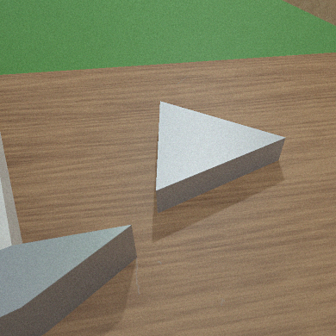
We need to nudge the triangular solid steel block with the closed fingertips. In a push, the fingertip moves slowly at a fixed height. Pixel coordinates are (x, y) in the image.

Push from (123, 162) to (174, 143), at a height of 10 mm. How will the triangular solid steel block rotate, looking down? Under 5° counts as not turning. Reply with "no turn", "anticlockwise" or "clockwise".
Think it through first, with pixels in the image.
In the image, it goes mostly right.
The center of mass is at (200, 150).
The push's line passes above the center of mass.
Pushing right, above the center of mass, turns it clockwise.
Answer: clockwise
